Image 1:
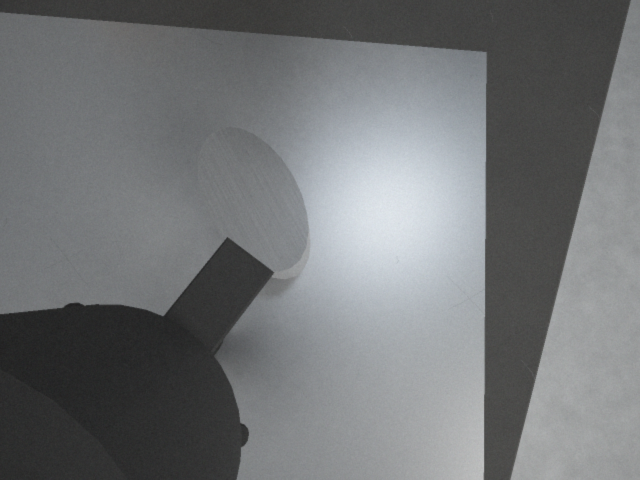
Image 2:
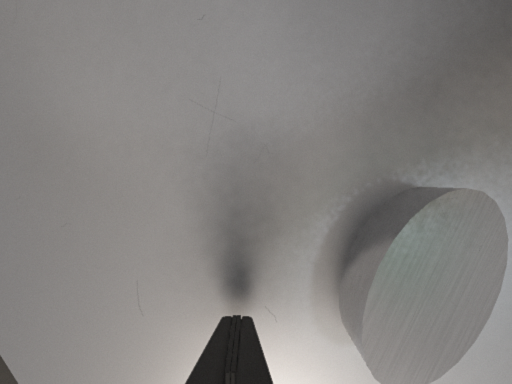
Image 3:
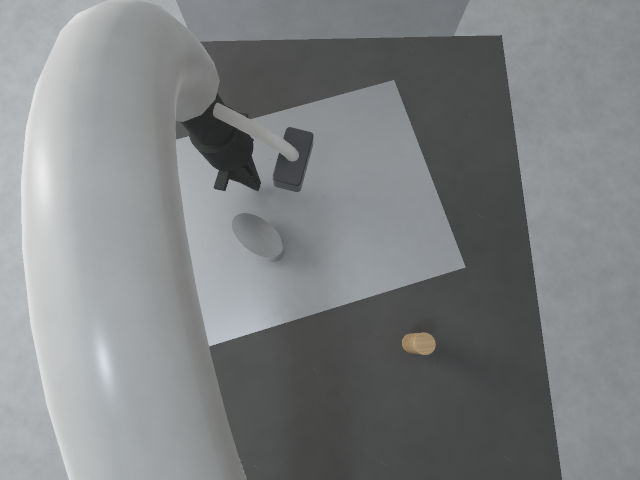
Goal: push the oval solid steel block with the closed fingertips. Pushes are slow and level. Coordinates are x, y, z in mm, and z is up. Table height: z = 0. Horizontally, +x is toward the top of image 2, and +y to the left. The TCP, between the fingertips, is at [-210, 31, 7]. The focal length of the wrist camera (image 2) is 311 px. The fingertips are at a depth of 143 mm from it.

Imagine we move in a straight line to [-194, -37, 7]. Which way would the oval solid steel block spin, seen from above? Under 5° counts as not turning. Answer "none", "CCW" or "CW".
CCW

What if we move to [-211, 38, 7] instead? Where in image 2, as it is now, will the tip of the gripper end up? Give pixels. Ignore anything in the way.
[223, 324]

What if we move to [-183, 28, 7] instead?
[244, 263]

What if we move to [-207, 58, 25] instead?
[168, 333]
